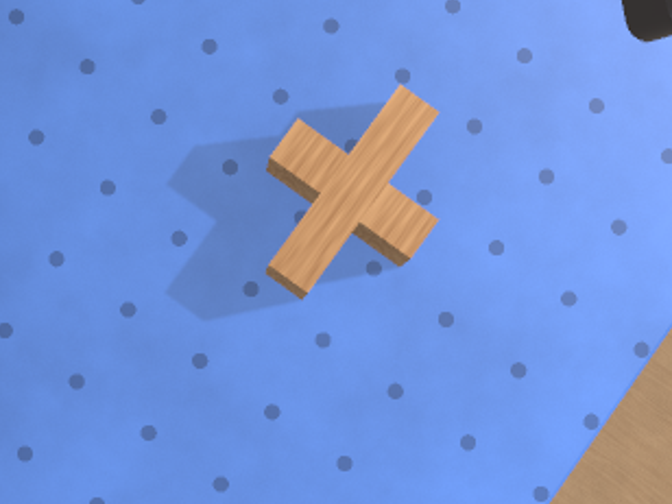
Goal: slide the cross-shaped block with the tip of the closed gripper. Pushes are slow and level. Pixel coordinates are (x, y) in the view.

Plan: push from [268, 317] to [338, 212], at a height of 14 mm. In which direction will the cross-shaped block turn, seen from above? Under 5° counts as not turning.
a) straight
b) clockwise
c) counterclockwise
a
